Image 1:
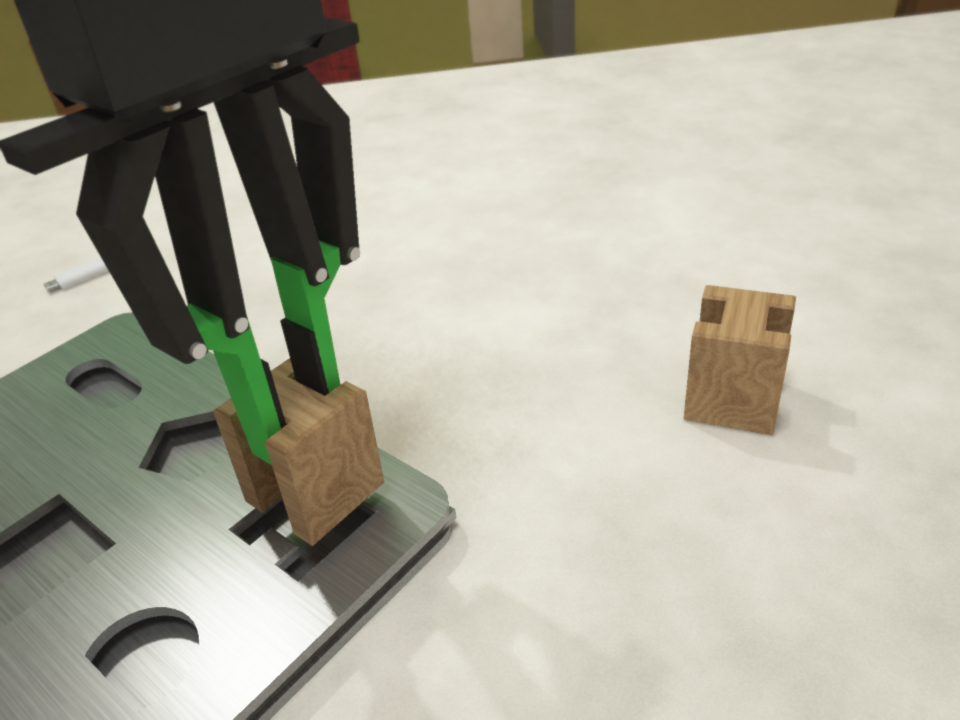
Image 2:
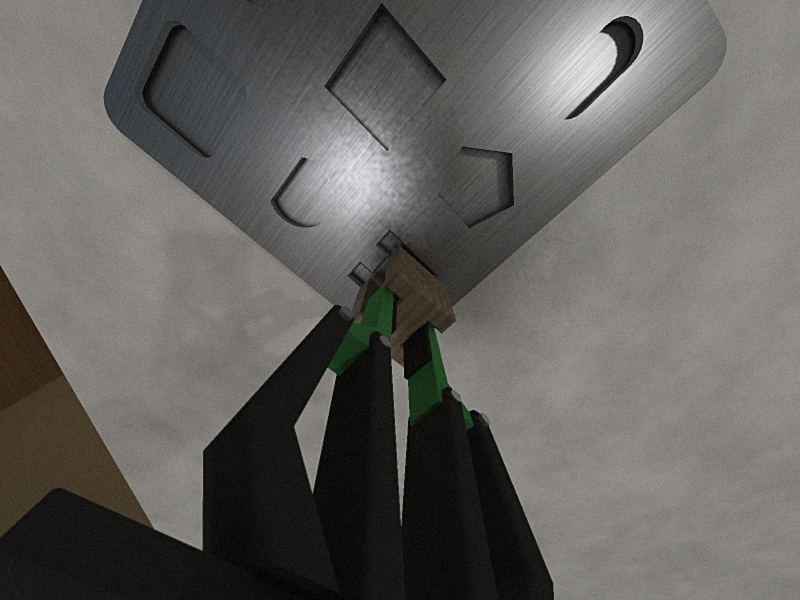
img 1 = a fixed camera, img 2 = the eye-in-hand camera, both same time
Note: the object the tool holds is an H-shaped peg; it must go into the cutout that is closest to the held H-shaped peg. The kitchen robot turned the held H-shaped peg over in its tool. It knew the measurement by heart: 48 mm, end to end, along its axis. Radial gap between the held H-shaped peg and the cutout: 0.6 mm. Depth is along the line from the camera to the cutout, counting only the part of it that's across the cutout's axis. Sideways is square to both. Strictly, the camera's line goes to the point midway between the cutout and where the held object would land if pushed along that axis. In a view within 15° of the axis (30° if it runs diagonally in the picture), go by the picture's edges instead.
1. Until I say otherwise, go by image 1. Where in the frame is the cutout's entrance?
(303, 519)

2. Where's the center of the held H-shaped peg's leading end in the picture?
(315, 494)

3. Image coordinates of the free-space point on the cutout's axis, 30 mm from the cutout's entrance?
(285, 463)

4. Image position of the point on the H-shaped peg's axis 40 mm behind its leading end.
(293, 414)

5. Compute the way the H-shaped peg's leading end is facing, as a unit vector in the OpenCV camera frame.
[0.07, 0.79, 0.61]

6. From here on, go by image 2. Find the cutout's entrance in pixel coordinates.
(391, 275)

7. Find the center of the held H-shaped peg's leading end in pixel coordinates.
(401, 286)

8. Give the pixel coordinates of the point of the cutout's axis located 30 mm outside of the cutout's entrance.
(389, 292)

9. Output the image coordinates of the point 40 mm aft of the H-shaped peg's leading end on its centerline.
(401, 316)

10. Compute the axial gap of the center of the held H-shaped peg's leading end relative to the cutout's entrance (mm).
6.4 mm

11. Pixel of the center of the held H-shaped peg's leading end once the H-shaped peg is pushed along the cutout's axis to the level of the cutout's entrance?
(401, 283)

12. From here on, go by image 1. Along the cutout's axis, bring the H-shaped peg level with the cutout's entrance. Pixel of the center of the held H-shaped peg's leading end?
(319, 505)

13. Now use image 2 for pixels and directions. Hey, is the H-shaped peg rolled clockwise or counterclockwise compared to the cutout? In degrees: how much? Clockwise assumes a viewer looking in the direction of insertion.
Counterclockwise, 1°

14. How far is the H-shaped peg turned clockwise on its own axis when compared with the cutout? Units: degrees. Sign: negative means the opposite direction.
-1

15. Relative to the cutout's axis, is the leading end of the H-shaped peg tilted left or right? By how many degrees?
Left, 1°

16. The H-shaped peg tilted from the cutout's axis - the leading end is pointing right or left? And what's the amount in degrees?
Left, 1°

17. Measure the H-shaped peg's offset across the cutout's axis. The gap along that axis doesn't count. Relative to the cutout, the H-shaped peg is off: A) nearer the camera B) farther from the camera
B

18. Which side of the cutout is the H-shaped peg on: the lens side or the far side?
the far side

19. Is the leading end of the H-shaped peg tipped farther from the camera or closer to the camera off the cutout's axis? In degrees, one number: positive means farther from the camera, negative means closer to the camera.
-1

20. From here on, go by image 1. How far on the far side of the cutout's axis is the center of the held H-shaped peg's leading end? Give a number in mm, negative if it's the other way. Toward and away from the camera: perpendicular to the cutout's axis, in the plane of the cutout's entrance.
4.5

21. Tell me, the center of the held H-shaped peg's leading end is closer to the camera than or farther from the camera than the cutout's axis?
Farther

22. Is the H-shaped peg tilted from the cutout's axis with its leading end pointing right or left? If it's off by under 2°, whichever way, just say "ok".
ok

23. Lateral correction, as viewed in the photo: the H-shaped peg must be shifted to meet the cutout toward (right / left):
Left
